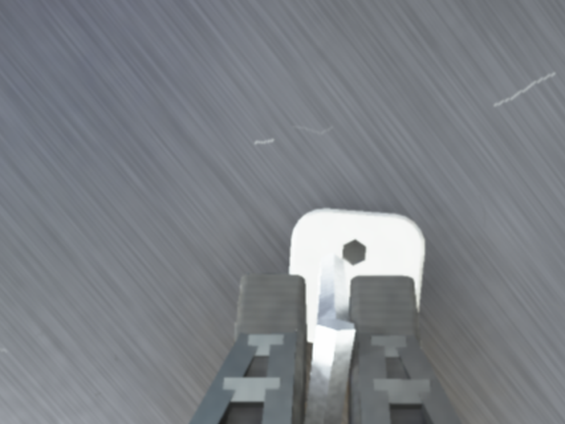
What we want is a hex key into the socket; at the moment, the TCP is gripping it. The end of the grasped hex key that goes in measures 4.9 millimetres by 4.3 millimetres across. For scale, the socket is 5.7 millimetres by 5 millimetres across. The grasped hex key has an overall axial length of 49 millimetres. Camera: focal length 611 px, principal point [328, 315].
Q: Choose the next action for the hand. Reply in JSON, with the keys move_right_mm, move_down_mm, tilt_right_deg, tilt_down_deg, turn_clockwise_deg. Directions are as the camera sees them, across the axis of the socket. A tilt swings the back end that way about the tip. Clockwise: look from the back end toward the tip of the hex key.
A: {"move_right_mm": 4.2, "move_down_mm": -1.7, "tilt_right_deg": -2, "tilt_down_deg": -7, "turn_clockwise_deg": -3}

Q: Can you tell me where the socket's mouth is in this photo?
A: [354, 252]

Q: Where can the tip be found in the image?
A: [331, 265]

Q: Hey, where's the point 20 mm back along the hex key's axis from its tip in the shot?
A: [332, 290]

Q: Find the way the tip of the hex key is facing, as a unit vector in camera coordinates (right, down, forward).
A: [0.00, -0.28, 0.96]

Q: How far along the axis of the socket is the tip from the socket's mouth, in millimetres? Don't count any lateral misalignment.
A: Hard to tell when looking along the axis: roughly 2 to 16 mm. A look from the side would settle it.

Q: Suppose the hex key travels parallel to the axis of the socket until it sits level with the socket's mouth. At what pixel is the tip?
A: [333, 260]

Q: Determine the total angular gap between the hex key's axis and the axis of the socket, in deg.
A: 7.1
